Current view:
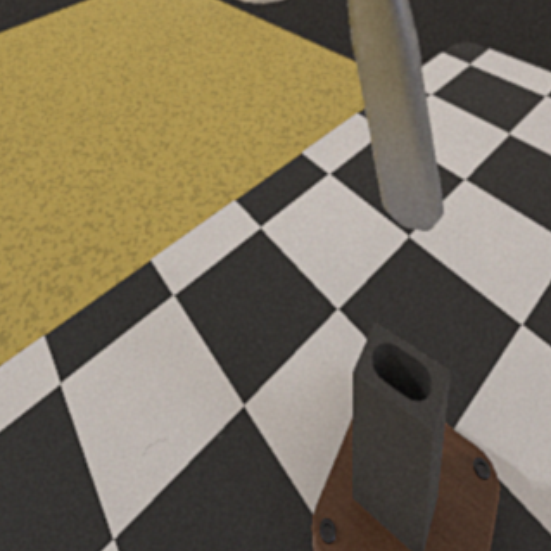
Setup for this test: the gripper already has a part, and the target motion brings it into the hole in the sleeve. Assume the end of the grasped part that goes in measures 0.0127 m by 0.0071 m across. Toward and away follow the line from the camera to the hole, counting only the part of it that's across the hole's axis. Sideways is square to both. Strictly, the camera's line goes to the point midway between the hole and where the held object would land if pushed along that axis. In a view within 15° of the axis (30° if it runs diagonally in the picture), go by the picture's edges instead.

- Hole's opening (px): (401, 370)
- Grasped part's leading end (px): (415, 221)
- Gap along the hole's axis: 55 mm
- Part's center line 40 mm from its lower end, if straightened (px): (424, 63)
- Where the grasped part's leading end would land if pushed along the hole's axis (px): (406, 380)
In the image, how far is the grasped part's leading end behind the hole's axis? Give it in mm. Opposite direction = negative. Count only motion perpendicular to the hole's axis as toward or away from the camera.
-2
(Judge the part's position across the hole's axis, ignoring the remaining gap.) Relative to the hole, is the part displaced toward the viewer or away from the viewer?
Toward the viewer
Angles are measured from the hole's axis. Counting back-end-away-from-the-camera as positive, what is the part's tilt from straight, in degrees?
4 degrees
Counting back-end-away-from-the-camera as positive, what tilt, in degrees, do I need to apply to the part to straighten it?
-4 degrees
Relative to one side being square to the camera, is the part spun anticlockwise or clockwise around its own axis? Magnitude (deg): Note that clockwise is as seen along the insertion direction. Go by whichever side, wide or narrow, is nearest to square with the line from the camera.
Clockwise, 20°
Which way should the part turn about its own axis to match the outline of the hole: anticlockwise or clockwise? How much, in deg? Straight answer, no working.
Clockwise, 6°
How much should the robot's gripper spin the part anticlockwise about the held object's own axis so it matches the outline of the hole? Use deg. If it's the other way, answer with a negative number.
-6
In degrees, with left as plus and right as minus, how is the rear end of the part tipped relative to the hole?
+10°
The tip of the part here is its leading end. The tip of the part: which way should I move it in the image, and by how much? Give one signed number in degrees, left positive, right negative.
10°
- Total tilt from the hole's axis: 11°
